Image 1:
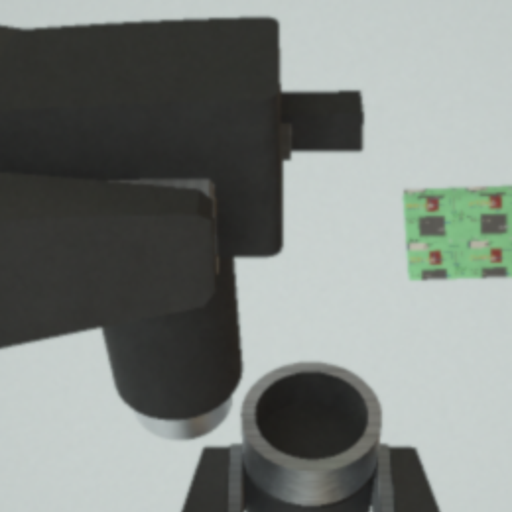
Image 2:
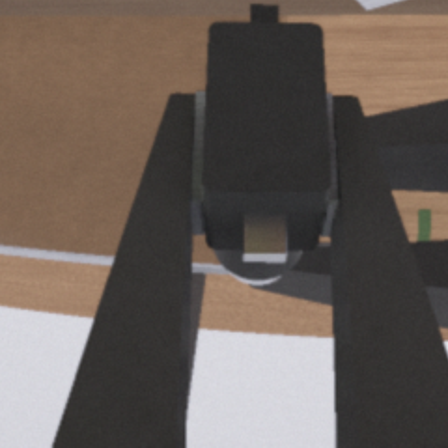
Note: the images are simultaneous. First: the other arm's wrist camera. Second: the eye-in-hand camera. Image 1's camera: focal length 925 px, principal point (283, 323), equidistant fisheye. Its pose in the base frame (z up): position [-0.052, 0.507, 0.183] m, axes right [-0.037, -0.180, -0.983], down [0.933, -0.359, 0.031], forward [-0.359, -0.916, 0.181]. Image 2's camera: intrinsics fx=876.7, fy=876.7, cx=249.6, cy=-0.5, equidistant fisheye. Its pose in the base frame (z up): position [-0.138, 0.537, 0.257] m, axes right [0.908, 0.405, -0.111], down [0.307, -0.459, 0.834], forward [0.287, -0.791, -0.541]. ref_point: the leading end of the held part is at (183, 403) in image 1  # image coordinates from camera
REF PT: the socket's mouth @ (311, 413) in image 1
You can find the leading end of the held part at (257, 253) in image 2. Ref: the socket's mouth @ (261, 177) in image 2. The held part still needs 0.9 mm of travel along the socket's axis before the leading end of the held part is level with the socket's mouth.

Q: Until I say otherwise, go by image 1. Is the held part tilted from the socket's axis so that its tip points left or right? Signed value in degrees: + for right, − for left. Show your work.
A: Tip at (183, 403)
30 mm back along its center line: (153, 206)
If it were straight, that would be at (160, 206)
The difference has a component of 7.6 px left
At about 10.2 px/mm, that's 7.6 / 10.2 = 0.7 mm
Its tail end leans asin(0.7 / 30) = 1° that way, so its tip points right
Final answer: +1
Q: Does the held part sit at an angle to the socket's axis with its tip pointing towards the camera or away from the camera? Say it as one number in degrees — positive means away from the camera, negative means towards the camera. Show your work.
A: Tip at (183, 403)
30 mm back along its center line: (153, 206)
If it were straight, that would be at (160, 206)
The difference has a component of 0.5 px away from the camera
At about 6.29 px/mm, that's 0.5 / 6.29 = 0.1 mm
Its tail end leans asin(0.1 / 30) = 0° that way
Final answer: 0
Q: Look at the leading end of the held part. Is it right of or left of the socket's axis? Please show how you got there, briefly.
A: Tip at (183, 403), socket at (311, 413)
Gap along the axis ≈ 0.9 mm
Pushed straight in, it lands at (183, 408)
Its miss has a component of 127.6 px left
Scale that way ≈ 8.32 px/mm
Offset = 127.6 / 8.32 = 15.3 mm
Final answer: Left
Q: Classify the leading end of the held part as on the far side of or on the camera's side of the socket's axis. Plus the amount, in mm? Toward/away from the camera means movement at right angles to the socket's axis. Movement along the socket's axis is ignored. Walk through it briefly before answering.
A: Image 1: tip at (183, 403), socket at (311, 413)
Image 2: tip at (257, 253), socket at (261, 177)
Let g be the gap along the axis, d the offset away from image 1's camera, and s the offset to the right in image 1
s ≈ -15.3 mm
In image 1 it looks 0.6 mm out along the axis: 0.63 g + 0.77 d + 0.09 s = 0.6
In image 2 it looks 0.1 mm across the axis (right is positive): -0.99 d - 0.11 s = 0.1
Solving: g = 1.2 mm, d = 1.6 mm
Final answer: Far side, 1.6 mm
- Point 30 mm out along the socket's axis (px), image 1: (319, 218)
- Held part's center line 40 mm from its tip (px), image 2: (264, 129)
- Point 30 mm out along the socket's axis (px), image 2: (267, 77)
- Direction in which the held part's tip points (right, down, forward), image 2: [-0.02, 0.65, 0.76]
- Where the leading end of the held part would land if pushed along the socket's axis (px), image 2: (256, 255)
